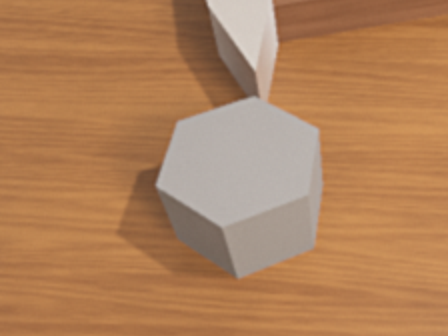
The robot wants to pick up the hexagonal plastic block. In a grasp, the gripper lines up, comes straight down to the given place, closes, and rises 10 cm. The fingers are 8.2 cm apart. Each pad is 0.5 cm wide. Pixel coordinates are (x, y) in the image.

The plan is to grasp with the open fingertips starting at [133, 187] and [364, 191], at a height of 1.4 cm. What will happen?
It's held firmly, and lifts cleanly.
